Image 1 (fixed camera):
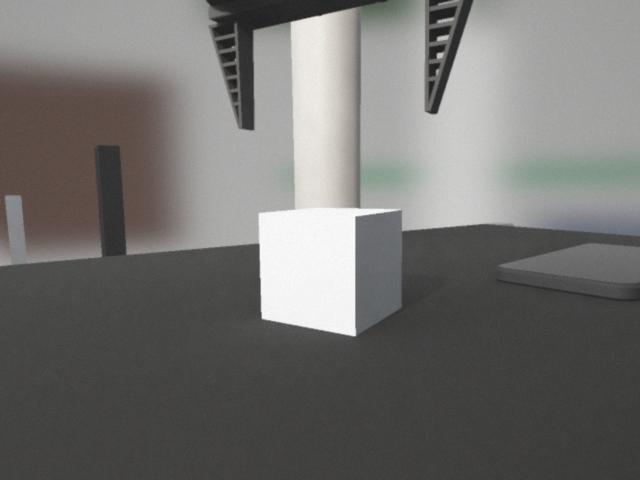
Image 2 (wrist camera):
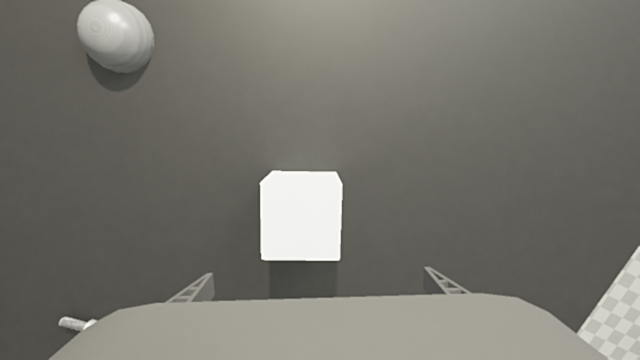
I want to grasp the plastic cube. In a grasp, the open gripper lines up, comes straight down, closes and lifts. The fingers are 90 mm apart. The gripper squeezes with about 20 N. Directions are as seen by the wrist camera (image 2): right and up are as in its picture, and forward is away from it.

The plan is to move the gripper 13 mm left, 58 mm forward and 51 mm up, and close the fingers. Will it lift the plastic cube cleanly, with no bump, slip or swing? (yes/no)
no
